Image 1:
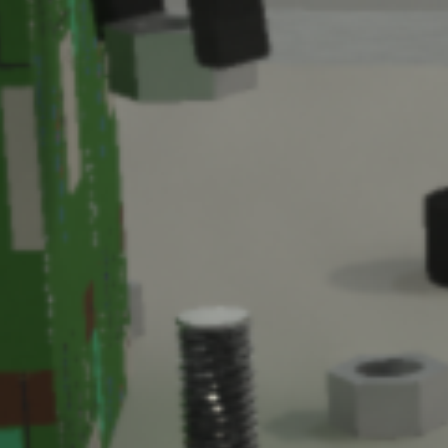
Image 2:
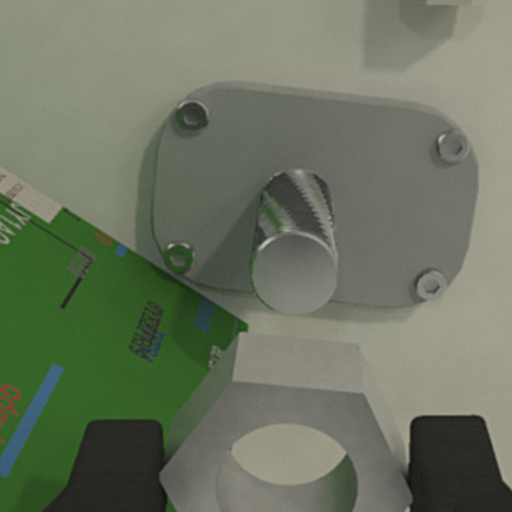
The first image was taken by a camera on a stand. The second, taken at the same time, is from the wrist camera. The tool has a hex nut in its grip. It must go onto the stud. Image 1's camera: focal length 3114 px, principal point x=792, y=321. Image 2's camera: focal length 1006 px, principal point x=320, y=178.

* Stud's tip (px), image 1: x=213, y=315
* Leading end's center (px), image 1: x=183, y=90
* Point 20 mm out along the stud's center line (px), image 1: x=205, y=188
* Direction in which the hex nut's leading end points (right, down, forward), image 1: [0.02, 0.97, 0.26]
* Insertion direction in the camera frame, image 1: [0.01, 0.97, 0.25]
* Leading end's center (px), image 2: x=288, y=428
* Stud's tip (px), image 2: x=294, y=274
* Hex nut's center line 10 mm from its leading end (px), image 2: x=286, y=486
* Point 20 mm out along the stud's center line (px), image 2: x=292, y=337
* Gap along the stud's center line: 35.4 mm
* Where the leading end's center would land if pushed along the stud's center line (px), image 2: x=293, y=293
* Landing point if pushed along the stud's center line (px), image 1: x=197, y=318
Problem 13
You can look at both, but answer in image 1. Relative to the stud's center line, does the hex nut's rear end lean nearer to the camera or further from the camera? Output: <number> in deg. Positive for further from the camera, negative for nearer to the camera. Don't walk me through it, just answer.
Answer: -0.2
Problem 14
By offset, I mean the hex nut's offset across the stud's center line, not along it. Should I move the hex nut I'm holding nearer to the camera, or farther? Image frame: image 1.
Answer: I should move it farther.
